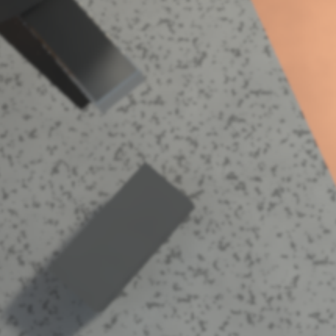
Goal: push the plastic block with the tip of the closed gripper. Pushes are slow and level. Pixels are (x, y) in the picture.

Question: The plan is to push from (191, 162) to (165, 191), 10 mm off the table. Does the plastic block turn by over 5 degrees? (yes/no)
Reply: no
